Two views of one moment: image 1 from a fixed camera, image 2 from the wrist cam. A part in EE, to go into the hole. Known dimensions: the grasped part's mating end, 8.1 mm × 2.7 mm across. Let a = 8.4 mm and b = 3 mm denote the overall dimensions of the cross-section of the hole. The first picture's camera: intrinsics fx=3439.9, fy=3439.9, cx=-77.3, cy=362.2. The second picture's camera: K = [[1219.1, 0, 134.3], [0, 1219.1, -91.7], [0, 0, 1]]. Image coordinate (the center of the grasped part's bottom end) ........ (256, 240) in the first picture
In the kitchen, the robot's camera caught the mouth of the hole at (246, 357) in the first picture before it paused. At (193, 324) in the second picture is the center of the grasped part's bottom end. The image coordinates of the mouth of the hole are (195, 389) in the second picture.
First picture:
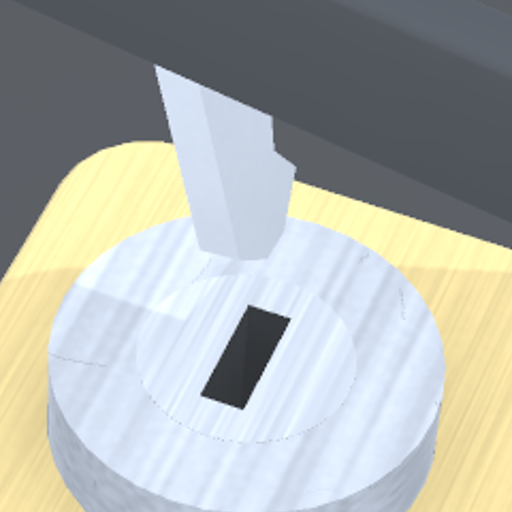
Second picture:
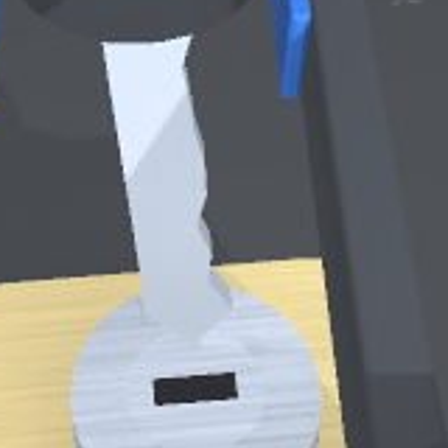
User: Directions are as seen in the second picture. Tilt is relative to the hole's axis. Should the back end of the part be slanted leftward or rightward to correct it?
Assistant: It should be slanted rightward.

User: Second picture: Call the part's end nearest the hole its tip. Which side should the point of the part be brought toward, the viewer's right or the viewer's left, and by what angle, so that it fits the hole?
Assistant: The viewer's left, 5°

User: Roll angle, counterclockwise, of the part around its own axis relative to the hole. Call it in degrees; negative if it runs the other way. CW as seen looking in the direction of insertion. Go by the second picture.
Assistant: -4

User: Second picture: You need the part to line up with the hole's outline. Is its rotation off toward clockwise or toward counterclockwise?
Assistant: It's off toward clockwise.

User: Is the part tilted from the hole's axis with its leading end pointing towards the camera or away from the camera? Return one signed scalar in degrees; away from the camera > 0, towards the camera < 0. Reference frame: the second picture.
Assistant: -11

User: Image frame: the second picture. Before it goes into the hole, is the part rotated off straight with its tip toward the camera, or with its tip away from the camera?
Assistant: It's rotated with its tip toward the camera.
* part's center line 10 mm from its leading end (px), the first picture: (230, 128)
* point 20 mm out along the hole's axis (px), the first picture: (263, 141)
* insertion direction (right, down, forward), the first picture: [0.02, 0.64, 0.76]
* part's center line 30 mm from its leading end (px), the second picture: (156, 65)
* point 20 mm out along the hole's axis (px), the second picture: (192, 267)
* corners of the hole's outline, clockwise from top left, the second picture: (152, 379), (234, 372), (238, 399), (154, 406)
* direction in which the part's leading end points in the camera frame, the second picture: [0.13, 0.89, 0.45]
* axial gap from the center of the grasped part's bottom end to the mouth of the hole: 11 mm
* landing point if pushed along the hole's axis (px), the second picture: (194, 389)
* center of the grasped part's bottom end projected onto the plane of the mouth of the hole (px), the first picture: (246, 358)

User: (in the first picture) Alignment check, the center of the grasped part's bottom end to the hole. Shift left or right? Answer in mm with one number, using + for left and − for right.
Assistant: 0

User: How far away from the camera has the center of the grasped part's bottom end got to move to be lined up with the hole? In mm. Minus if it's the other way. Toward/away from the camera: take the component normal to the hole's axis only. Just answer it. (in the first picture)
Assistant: 0
